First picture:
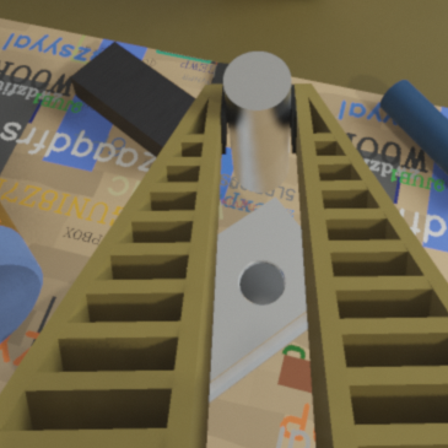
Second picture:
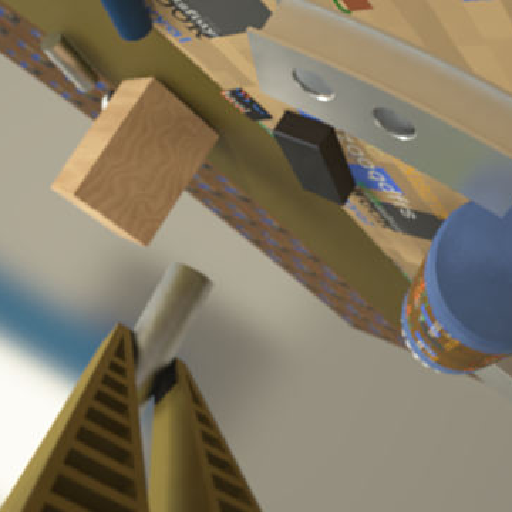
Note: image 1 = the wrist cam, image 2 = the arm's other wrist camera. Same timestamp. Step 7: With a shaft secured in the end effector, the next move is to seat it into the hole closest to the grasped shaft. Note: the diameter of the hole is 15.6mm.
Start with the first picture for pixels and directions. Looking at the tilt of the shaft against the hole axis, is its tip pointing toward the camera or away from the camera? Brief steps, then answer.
If it were straight, the shaft would be seen about 31° from end-on
It's seen about 24° from end-on
Its back end leans 31 - 24 = 7° toward the camera, so its tip points away from the camera
Answer: away
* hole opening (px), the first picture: (261, 282)
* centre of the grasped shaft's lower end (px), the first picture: (261, 166)
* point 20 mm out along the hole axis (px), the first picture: (261, 257)
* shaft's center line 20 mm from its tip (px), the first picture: (259, 134)
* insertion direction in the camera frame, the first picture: [-0.01, 0.64, 0.77]
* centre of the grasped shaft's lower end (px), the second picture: (192, 274)
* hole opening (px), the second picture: (312, 84)
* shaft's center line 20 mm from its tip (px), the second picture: (161, 329)
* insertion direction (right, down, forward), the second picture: [0.54, -0.84, 0.01]
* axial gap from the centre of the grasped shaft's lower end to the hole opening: 76.6 mm
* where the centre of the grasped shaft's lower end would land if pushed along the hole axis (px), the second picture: (312, 84)
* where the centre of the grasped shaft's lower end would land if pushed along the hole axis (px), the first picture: (261, 282)
